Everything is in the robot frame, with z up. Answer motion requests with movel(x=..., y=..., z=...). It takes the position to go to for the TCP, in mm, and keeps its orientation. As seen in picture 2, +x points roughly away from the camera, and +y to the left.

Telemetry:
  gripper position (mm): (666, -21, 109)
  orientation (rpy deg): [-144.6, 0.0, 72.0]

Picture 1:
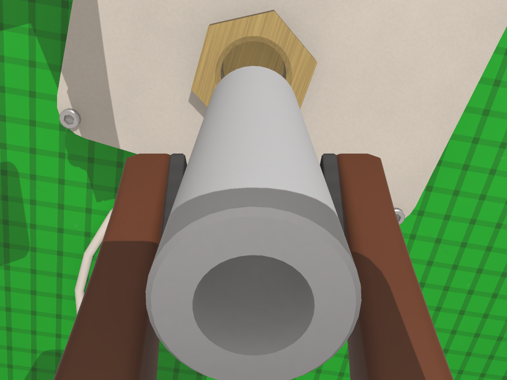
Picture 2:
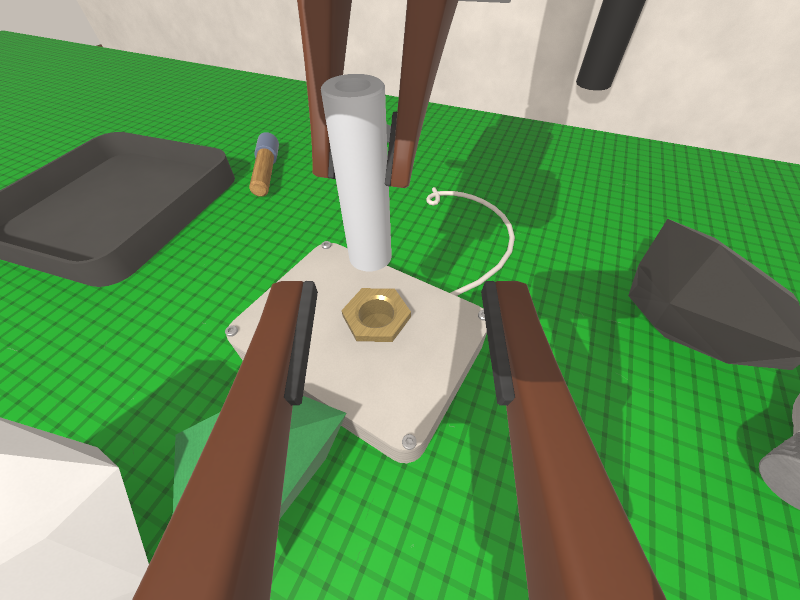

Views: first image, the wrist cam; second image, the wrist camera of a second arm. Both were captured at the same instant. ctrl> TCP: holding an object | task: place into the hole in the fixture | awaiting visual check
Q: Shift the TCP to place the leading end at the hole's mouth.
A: movel(x=666, y=-21, z=67)
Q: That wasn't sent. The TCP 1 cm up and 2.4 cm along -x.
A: movel(x=642, y=-21, z=119)
